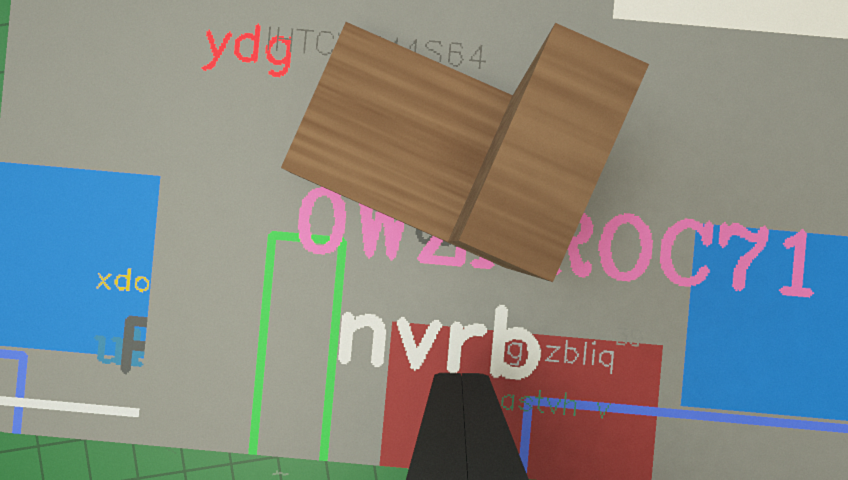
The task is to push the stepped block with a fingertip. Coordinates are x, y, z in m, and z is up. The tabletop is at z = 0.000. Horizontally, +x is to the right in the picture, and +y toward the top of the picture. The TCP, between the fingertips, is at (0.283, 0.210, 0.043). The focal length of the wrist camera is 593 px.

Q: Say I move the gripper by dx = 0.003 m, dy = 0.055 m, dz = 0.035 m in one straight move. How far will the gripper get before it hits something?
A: About 0.035 m

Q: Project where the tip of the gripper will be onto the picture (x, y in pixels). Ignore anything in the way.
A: (483, 154)
